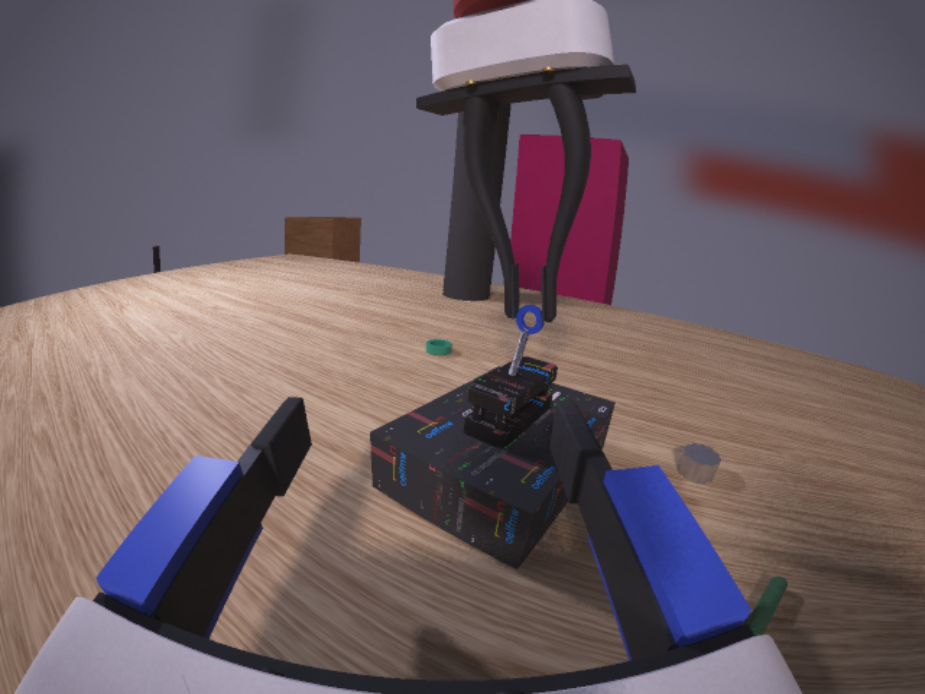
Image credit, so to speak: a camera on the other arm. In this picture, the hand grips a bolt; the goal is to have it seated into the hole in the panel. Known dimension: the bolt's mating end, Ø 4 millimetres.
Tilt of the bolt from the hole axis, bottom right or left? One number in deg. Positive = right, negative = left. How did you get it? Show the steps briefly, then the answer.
Bottom at (512, 373)
30 mm back along its center line: (531, 316)
If it were straight, that would be at (519, 313)
The difference has a component of 11.6 px right
At about 2.19 px/mm, that's 11.6 / 2.19 = 5.3 mm
Its tail end leans asin(5.3 / 30) = 10° that way, so its bottom points left
So: -10
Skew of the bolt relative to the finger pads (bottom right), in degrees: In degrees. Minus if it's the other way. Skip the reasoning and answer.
-16
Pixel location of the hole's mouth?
(516, 374)
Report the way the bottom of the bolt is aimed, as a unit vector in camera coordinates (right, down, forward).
[-0.25, 0.91, 0.34]
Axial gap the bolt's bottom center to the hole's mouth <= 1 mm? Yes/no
yes
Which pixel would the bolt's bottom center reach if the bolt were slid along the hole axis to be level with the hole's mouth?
(512, 374)
